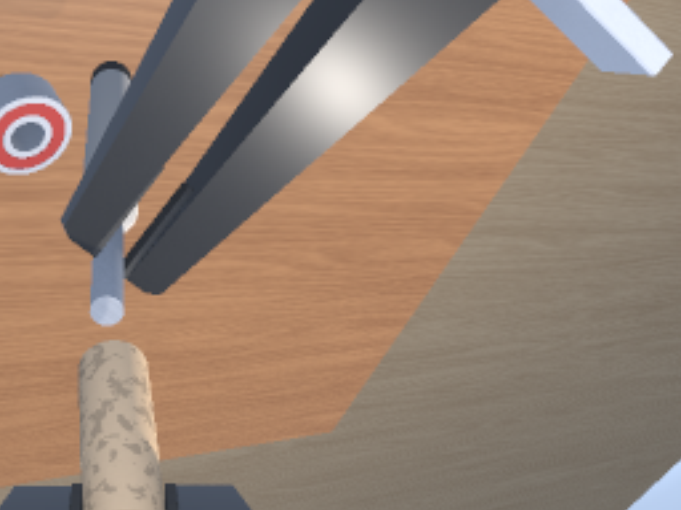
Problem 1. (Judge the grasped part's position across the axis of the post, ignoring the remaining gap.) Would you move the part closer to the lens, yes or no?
Yes

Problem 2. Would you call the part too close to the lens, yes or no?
No

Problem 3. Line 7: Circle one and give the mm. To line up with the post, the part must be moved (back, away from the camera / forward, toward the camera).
Forward, toward the camera, 1.0 mm

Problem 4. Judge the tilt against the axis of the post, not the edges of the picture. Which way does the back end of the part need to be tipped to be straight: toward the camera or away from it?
The back end needs to be tipped toward the camera.

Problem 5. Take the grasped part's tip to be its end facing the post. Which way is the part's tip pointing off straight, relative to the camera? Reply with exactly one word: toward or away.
toward

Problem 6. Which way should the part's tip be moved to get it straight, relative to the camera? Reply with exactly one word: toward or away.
away

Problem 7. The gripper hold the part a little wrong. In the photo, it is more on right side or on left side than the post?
Right side

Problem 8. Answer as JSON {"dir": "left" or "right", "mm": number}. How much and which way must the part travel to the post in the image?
{"dir": "left", "mm": 1.2}

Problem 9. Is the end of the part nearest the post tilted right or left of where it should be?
left

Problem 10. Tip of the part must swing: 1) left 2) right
2
